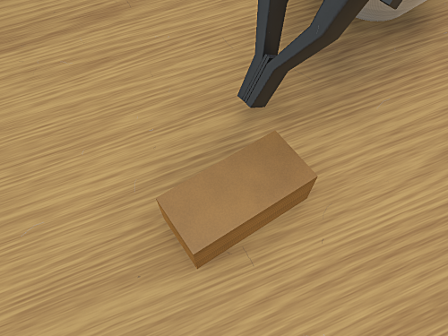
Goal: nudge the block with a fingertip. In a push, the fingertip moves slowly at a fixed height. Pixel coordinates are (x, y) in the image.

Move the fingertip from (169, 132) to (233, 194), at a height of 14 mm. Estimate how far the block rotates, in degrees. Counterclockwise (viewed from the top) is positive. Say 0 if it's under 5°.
0
